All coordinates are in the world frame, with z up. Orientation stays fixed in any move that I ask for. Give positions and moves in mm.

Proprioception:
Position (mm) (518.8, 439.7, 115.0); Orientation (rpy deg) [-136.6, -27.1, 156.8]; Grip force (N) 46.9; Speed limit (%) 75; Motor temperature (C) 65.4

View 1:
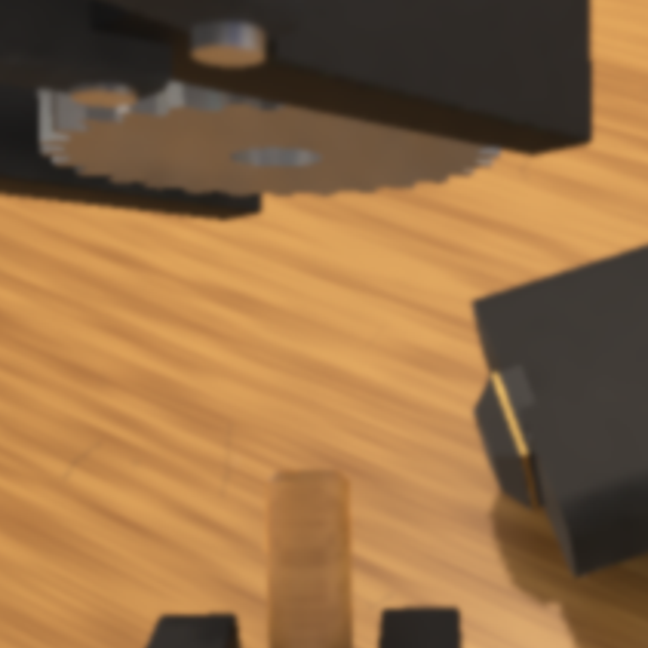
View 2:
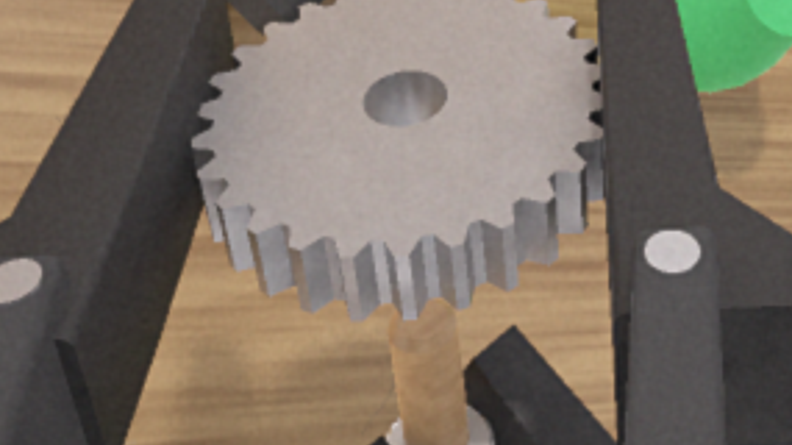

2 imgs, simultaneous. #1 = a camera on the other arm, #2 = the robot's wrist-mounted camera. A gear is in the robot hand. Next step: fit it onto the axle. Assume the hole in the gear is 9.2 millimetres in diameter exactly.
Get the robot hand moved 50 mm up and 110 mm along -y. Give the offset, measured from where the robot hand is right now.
(0.0, -110.0, 50.0)
